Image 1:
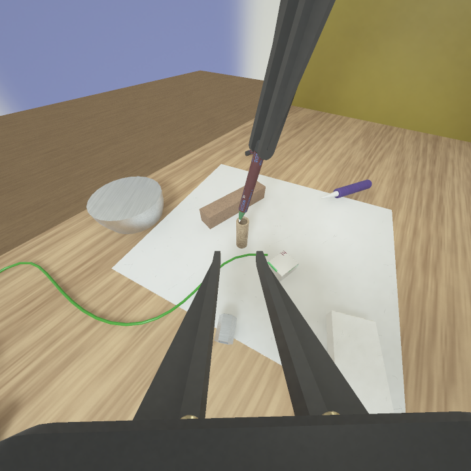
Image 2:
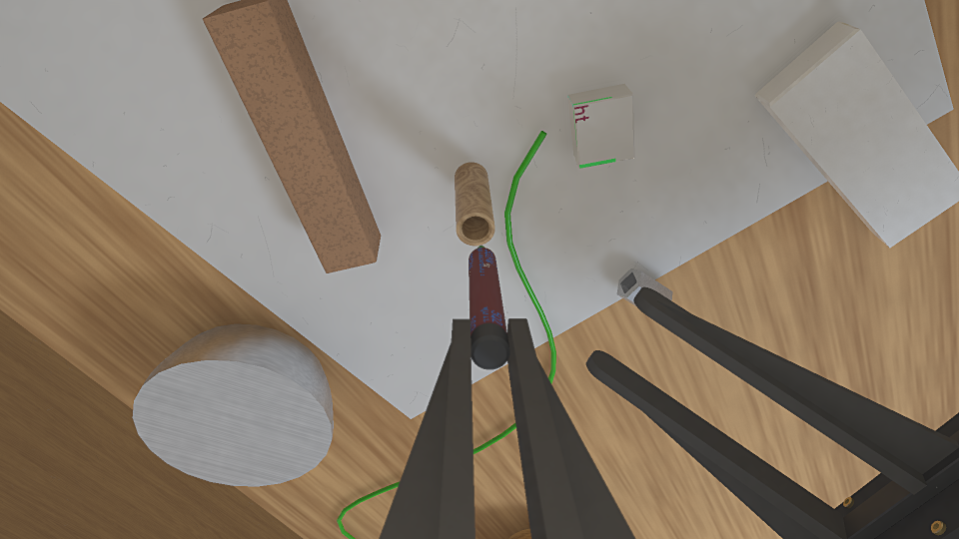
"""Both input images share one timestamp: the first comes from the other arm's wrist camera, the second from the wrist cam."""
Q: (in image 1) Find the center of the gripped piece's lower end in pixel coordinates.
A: (239, 221)
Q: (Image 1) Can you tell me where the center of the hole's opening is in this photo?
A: (242, 220)
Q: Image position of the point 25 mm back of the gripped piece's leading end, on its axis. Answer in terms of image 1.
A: (244, 205)
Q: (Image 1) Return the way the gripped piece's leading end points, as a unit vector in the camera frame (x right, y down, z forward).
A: [-0.21, 0.71, 0.67]
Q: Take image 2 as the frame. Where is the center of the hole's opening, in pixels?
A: (475, 229)
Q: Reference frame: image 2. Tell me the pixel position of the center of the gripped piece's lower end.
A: (480, 245)
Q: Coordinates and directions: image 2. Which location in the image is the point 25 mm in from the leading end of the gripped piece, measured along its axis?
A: (482, 266)
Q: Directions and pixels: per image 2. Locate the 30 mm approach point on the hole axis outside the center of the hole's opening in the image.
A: (479, 270)
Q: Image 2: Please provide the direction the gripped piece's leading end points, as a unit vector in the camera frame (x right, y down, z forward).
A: [-0.03, -0.35, 0.93]
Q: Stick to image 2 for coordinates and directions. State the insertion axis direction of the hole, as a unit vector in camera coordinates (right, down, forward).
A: [-0.05, -0.57, 0.82]
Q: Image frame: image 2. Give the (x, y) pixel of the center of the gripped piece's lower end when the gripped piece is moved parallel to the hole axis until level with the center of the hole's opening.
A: (480, 241)
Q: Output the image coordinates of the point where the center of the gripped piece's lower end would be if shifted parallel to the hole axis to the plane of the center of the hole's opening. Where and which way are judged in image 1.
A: (239, 223)
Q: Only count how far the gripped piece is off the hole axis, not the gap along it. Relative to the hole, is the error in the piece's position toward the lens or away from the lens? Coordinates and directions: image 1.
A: Toward the lens
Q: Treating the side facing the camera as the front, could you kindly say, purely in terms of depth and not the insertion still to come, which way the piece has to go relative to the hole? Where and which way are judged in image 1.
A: Toward the back
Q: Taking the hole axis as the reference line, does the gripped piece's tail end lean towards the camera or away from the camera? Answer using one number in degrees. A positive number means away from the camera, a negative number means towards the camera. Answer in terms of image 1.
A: 8
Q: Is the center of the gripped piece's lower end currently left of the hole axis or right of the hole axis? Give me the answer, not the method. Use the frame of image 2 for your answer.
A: Right
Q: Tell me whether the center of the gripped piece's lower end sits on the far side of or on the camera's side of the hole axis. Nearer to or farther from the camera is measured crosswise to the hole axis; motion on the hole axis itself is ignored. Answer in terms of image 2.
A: Far side
